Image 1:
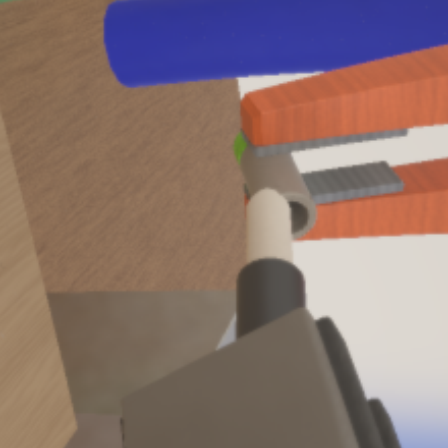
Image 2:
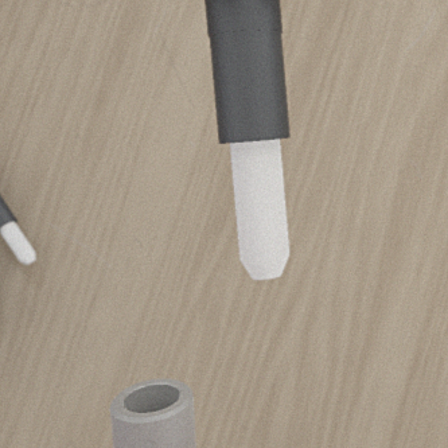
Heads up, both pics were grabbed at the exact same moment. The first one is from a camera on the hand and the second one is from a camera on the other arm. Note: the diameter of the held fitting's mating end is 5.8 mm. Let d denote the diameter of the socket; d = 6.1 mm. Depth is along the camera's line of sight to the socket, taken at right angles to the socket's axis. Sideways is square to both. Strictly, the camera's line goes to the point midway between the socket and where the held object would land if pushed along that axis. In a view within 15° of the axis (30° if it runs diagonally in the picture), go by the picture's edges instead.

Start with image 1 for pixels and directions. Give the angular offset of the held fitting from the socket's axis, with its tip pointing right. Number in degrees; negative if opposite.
+12

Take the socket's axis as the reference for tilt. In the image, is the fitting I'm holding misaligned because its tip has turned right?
Yes

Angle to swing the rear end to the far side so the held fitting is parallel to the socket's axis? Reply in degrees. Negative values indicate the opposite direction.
-2

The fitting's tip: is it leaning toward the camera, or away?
toward

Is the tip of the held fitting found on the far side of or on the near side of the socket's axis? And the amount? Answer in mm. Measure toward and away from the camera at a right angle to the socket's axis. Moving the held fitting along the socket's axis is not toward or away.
14 mm to the near side

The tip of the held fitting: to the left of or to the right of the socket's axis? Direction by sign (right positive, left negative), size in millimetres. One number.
-2
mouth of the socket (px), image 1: (289, 218)
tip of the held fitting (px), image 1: (267, 198)
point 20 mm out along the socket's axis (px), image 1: (321, 300)
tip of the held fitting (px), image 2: (266, 276)
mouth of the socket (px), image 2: (152, 397)
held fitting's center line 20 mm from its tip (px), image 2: (252, 110)
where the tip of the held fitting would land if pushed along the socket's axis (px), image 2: (270, 371)
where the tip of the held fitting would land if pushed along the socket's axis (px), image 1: (248, 152)

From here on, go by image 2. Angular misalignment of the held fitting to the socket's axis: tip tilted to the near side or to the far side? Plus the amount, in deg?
12° to the near side

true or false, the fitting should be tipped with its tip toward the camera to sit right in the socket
false
